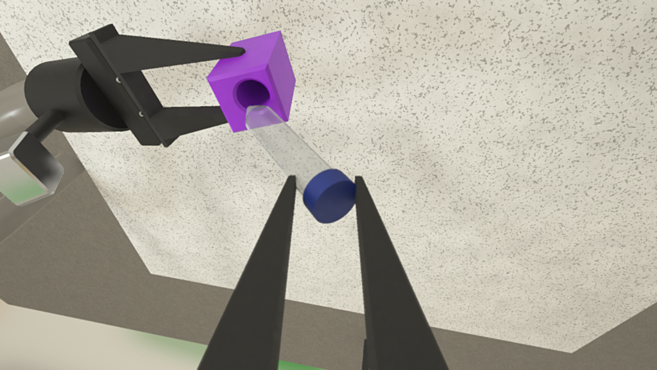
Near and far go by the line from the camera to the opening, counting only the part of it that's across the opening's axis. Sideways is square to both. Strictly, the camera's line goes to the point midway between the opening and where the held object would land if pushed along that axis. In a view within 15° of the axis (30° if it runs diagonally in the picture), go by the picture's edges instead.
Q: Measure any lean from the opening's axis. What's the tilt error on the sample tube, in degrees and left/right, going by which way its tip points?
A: 27° left

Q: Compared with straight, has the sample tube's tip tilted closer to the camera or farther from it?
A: Farther from the camera.

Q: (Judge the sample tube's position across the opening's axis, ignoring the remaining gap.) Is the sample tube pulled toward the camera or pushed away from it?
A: pushed
